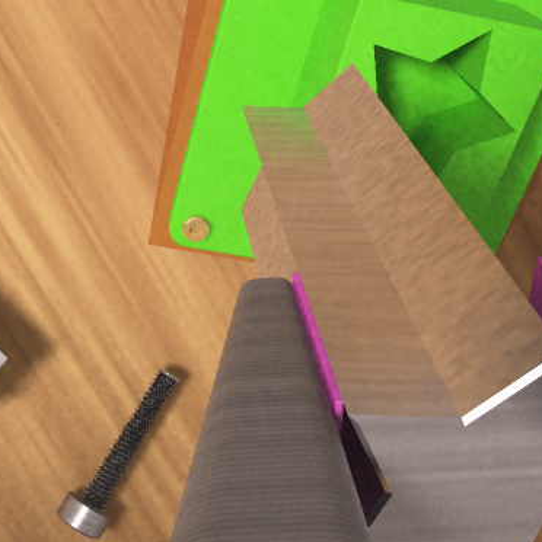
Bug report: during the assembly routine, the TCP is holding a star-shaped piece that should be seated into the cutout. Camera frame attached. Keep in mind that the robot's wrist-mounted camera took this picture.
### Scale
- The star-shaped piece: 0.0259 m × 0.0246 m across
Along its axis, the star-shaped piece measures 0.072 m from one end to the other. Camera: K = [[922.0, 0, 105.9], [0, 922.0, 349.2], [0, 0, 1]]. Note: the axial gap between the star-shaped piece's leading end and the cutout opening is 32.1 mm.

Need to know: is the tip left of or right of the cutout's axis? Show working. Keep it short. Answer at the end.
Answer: Tip at x=316, y=152, cutout at x=427, y=114
Gap along the axis ≈ 32.1 mm
Pushed straight in, it lands at x=279, y=84
Its miss has a component of 152.7 px left
Scale that way ≈ 5.65 px/mm
Offset = 152.7 / 5.65 = 27.0 mm
So: left
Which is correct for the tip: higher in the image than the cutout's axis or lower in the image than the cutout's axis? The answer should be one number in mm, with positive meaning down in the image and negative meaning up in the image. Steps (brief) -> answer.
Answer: Tip at x=316, y=152, cutout at x=427, y=114
Gap along the axis ≈ 32.1 mm
Pushed straight in, it lands at x=279, y=84
Its miss has a component of 30.6 px up in the image
Scale that way ≈ 5.64 px/mm
Offset = 30.6 / 5.64 = 5.4 mm
So: -5.4
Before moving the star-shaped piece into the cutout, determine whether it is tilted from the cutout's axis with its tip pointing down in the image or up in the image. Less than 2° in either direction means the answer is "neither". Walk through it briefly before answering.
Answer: Tip at x=316, y=152
50 mm back along its center line: x=406, y=338
If it were straight, that would be at x=416, y=336
The difference has a component of 1.5 px down in the image
At about 8.6 px/mm, that's 1.5 / 8.6 = 0.2 mm
Its rear end leans asin(0.2 / 50) = 0° that way
So: neither
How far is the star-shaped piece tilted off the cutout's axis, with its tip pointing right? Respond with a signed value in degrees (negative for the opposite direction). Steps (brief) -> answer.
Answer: Tip at x=316, y=152
50 mm back along its center line: x=406, y=338
If it were straight, that would be at x=416, y=336
The difference has a component of 9.7 px left
At about 9.93 px/mm, that's 9.7 / 9.93 = 1.0 mm
Its rear end leans asin(1.0 / 50) = 1° that way, so its tip points right
So: 1
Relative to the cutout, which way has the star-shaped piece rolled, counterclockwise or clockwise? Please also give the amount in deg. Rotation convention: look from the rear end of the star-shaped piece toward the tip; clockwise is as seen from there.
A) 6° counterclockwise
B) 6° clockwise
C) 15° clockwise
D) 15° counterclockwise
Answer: D
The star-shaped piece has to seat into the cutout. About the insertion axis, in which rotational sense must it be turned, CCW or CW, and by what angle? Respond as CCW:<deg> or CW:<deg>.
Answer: CW:15
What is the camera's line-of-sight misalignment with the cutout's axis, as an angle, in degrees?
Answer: 27°
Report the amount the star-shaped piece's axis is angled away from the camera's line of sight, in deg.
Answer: 24°
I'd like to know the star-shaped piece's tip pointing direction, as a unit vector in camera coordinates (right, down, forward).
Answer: [0.01, -0.55, 0.83]
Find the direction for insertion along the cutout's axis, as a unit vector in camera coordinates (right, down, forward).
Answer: [-0.01, -0.55, 0.84]
